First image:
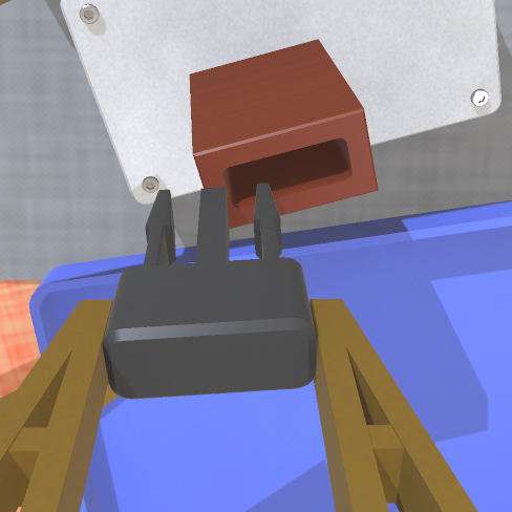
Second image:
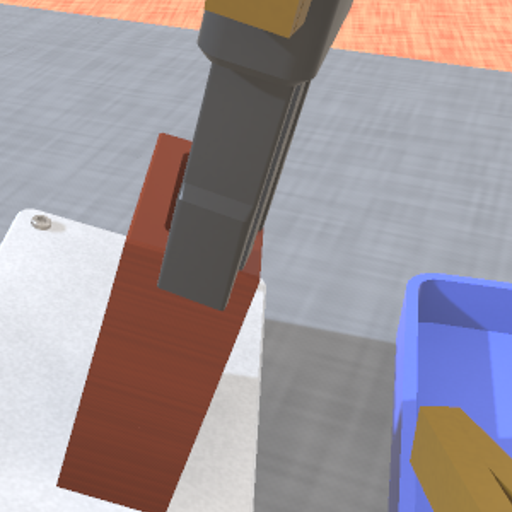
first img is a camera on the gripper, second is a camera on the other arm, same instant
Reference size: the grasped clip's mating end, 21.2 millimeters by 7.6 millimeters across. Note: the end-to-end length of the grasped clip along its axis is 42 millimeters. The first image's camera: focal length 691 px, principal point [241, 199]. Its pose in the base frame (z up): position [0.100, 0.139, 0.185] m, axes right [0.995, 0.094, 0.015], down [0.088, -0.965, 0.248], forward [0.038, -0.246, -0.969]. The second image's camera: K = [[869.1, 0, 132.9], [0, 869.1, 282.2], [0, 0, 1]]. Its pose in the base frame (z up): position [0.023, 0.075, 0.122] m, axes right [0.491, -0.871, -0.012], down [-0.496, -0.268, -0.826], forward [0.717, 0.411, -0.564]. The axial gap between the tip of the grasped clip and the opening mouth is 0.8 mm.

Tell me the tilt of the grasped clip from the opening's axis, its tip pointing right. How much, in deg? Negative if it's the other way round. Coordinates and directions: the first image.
3
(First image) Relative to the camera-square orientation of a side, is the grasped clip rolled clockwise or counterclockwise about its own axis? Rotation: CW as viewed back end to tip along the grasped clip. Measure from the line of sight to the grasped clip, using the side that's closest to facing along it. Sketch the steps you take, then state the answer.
Across its tip, its midline runs from [160, 209] to [270, 202]
Square to the camera, that would run from [160, 204] to [270, 207]
So it's rolled about 6° counterclockwise
So: counterclockwise
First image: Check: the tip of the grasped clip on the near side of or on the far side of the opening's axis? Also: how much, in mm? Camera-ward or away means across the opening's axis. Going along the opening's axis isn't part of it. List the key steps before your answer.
The first image: tip at [215, 206], opening at [288, 173]
The second image: tip at [214, 253], opening at [205, 196]
Let g be the gap along the axis, d the offset away from the first image's camera, and s the offset to the right in the first image
s ≈ -13.5 mm
In the first image it looks 1.6 mm out along the axis: 0.46 g + 0.88 d + 0.11 s = 1.6
In the second image it looks -5.7 mm out along the axis: 0.88 g + 0.48 s = -5.7
Solving: g = 0.9 mm, d = 3.0 mm
So: far side, 3.0 mm
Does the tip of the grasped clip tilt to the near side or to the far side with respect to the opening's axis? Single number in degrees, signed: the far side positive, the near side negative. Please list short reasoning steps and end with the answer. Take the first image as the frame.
If it were straight, the grasped clip would be seen about 29° from end-on
It's seen about 26° from end-on
Its back end leans 29 - 26 = 3° to the near side, so its tip points to the far side
So: 3
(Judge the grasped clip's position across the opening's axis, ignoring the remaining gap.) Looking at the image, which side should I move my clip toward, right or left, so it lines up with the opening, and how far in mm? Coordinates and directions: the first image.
Right, 13.5 mm
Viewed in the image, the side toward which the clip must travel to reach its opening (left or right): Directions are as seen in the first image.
Right
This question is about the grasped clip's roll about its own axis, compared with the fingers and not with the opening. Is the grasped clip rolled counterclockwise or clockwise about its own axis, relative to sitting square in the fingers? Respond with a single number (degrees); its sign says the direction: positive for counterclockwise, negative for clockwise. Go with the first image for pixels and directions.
4
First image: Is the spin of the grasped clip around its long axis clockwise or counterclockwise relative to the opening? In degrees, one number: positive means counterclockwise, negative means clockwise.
-11
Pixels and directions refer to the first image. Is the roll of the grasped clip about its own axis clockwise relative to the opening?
yes
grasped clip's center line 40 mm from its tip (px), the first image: [210, 352]
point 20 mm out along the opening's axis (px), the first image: [307, 233]
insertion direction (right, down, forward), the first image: [-0.08, -0.47, 0.88]
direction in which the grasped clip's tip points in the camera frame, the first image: [-0.02, -0.43, 0.90]
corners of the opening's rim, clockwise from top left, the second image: [183, 150], [240, 167], [230, 250], [163, 231]
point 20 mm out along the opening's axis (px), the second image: [254, 49]
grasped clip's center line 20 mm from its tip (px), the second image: [260, 94]
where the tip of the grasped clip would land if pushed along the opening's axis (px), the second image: [212, 258]
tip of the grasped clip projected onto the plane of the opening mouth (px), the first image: [215, 203]
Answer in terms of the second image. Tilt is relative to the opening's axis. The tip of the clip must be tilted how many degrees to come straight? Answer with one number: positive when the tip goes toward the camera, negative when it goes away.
+3°
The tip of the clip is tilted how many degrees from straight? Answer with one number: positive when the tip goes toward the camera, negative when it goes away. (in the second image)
-3°
